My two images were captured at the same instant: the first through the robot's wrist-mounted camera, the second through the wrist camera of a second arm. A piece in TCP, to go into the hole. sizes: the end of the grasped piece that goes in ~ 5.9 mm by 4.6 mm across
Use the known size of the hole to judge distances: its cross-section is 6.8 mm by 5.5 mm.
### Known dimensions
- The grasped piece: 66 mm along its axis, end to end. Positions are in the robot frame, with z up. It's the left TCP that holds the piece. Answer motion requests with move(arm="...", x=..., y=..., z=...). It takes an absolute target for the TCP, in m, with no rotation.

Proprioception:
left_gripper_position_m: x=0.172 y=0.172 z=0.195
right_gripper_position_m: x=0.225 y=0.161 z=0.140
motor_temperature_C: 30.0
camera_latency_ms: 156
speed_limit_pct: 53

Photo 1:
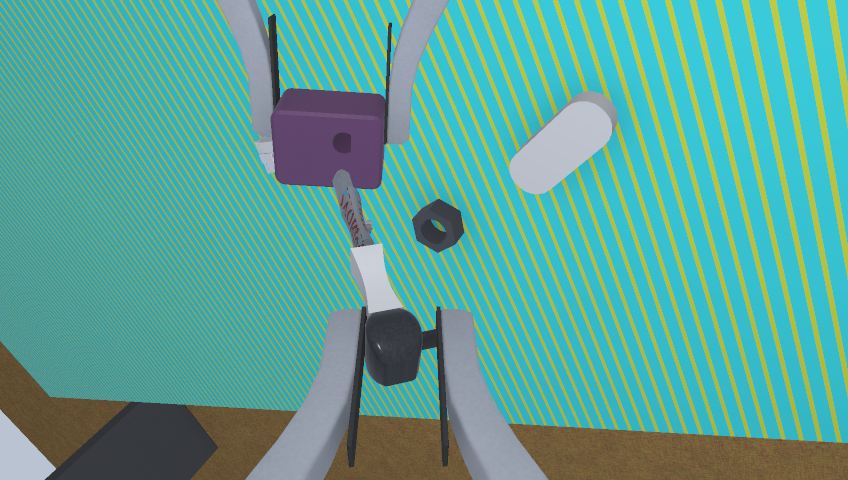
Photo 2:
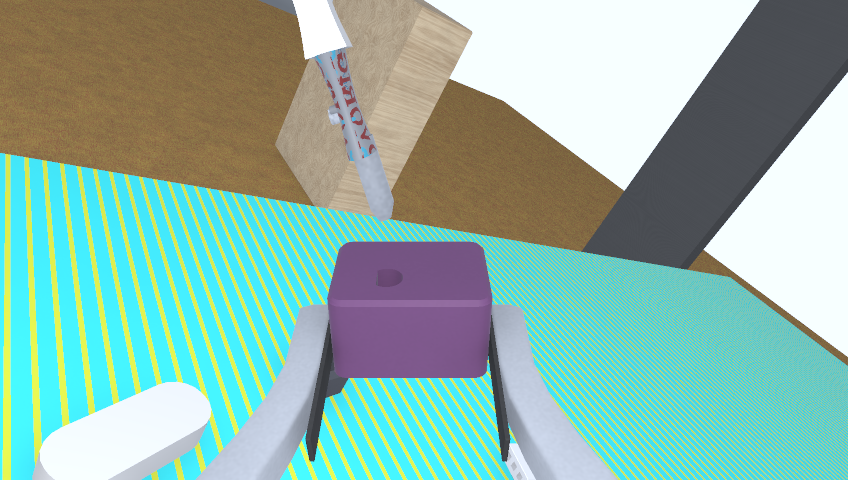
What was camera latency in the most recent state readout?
156 ms

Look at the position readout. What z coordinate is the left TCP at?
0.195
